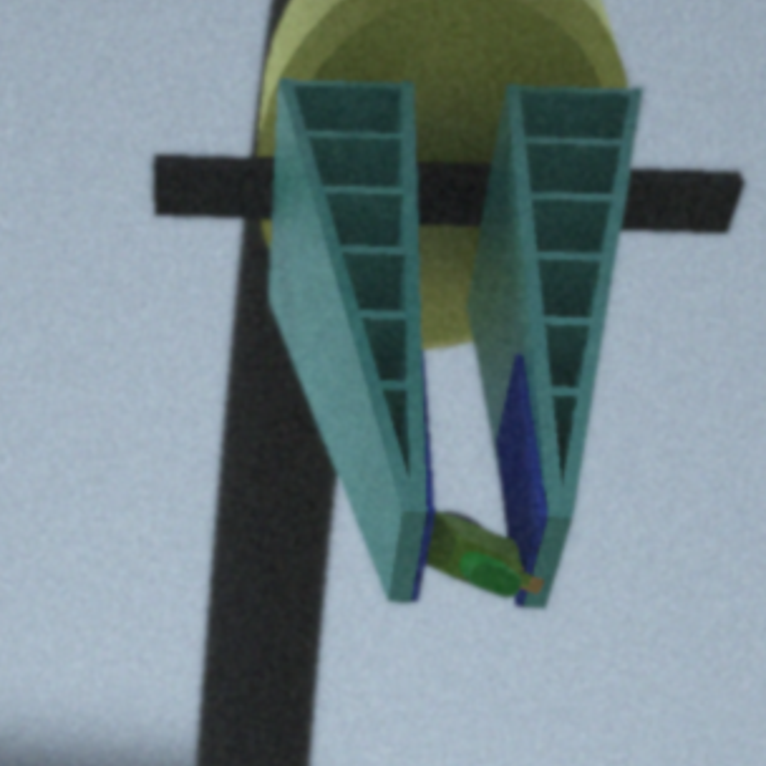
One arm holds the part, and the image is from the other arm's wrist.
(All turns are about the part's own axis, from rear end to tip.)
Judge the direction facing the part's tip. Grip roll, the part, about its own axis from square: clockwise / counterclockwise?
clockwise
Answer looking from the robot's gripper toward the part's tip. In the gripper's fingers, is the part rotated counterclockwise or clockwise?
counterclockwise
